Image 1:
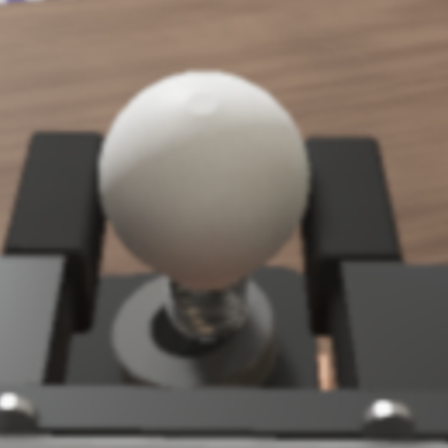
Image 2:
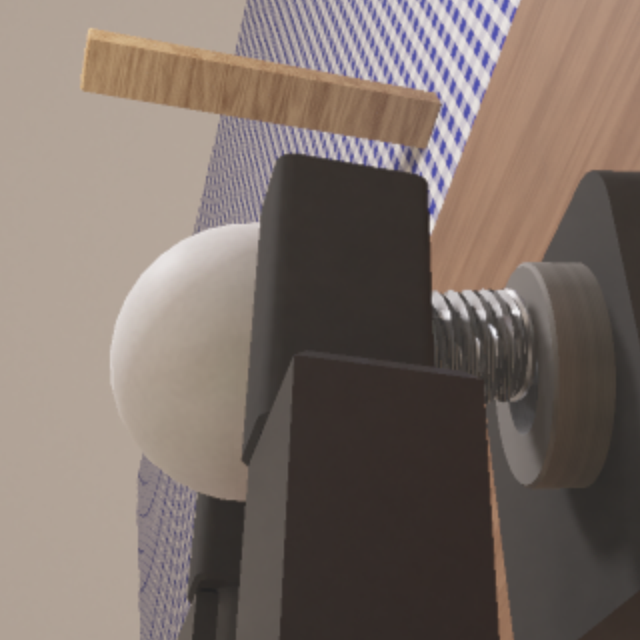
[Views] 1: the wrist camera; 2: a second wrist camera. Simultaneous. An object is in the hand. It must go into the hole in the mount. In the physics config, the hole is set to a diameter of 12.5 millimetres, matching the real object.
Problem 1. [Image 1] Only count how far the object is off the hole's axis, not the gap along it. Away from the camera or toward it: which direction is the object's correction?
Toward the camera.
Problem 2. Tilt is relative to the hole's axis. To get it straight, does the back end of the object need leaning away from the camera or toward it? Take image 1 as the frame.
Away from the camera
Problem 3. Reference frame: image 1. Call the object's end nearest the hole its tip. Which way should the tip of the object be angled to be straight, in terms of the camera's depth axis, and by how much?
Toward the camera, 8°
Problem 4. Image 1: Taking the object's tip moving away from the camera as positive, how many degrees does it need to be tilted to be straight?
-8°
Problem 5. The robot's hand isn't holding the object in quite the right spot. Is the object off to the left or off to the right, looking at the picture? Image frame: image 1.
It's off to the right.
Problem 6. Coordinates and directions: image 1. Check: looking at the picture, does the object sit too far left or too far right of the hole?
Too far right
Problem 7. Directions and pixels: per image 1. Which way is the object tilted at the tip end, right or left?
Left
